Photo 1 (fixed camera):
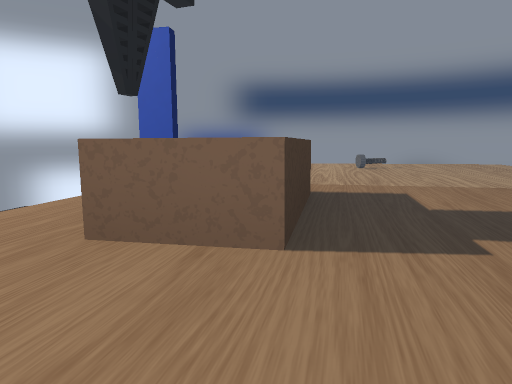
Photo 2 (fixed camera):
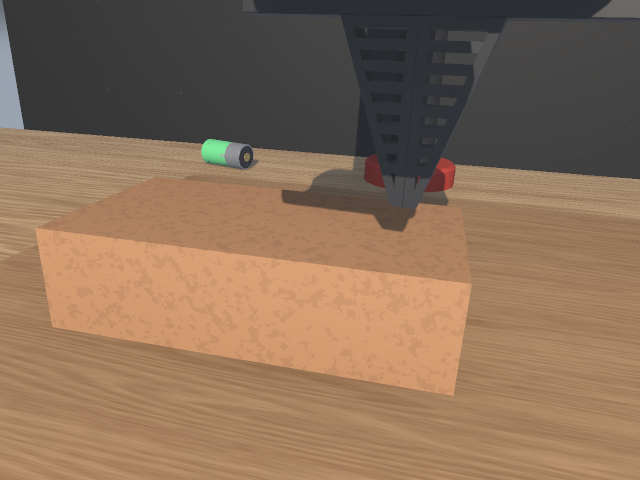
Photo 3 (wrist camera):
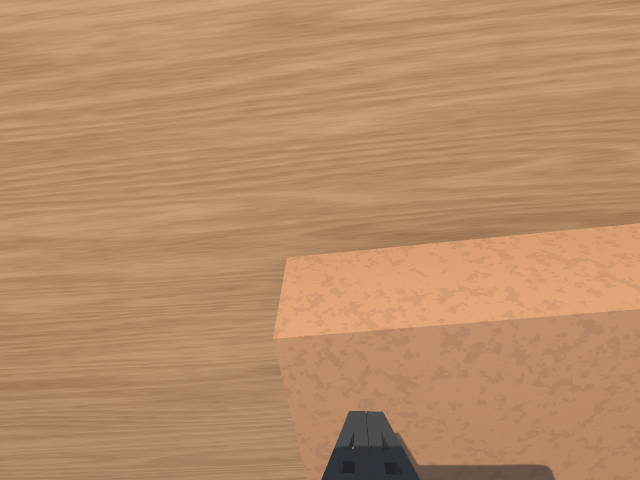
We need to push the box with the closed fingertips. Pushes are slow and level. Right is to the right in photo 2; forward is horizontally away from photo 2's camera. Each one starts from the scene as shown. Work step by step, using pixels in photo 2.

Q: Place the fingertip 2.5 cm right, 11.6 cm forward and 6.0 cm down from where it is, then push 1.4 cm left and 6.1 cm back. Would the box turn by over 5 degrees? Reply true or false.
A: Center of mass: (272, 262)
Path: (404, 245) to (396, 289)
Looking along the push, its line passes 5.9 cm left of the center of mass.
Pushing on the left turns it clockwise.
Answer: true

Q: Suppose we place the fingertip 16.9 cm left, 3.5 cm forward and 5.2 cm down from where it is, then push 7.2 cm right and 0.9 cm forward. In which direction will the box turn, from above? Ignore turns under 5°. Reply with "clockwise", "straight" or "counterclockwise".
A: Center of mass: (272, 262)
Path: (8, 278) to (172, 275)
The line of the push goes through the center of mass.
That leaves almost no lever to turn it.
Answer: straight

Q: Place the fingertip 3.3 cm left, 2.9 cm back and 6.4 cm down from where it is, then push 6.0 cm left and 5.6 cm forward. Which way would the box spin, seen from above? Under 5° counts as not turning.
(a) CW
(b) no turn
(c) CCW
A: Center of mass: (272, 262)
Path: (303, 402) to (173, 316)
Looking along the push, its line passes 4.5 cm left of the center of mass.
Pushing on the left turns it clockwise.
Answer: a

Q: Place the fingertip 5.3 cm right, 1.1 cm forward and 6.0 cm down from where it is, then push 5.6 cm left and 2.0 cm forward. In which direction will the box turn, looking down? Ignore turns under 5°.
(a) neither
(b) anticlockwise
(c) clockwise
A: Center of mass: (272, 262)
Path: (510, 339) to (372, 311)
The line of the push goes through the center of mass.
That leaves almost no lever to turn it.
Answer: a

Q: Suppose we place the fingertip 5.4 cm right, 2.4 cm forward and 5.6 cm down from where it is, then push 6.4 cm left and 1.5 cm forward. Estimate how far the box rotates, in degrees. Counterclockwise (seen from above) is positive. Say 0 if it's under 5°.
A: Center of mass: (272, 262)
Path: (503, 316) to (358, 296)
The line of the push goes through the center of mass.
That leaves almost no lever to turn it.
Answer: 0
